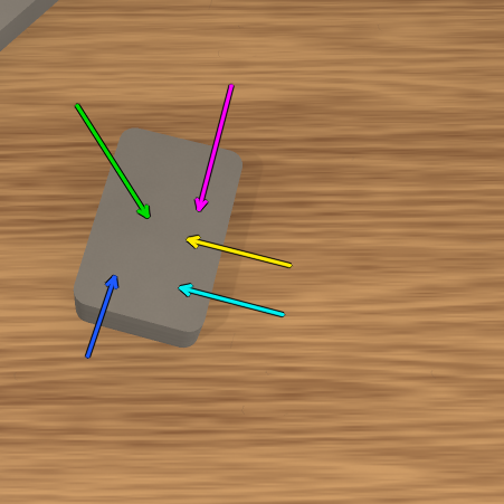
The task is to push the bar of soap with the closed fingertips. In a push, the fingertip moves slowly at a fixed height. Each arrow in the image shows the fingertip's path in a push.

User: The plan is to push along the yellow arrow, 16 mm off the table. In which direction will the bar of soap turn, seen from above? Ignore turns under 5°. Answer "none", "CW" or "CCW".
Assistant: none
